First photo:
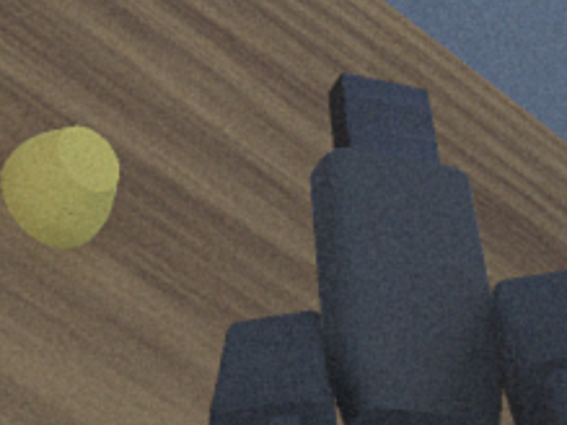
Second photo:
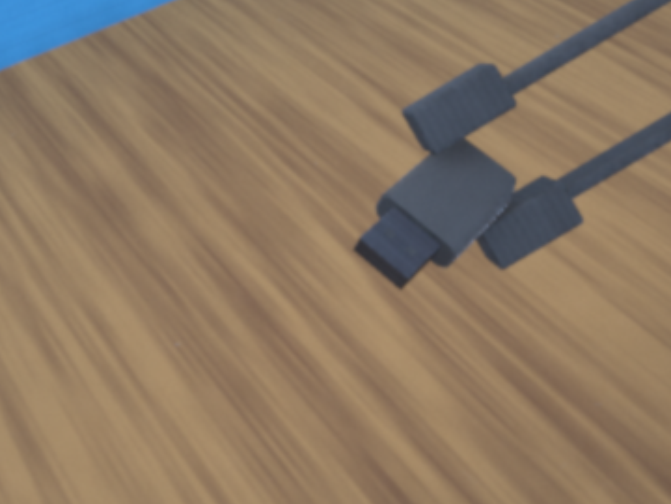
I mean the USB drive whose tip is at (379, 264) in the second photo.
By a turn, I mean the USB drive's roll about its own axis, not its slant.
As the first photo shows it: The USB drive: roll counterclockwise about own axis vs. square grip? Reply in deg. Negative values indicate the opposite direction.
-29
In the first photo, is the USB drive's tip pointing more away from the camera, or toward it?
away
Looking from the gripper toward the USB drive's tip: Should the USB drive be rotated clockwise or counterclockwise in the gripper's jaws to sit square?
counterclockwise
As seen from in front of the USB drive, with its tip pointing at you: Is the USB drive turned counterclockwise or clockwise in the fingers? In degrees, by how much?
counterclockwise, 29°
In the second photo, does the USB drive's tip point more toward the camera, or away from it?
toward
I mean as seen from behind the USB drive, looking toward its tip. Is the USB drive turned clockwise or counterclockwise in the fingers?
clockwise
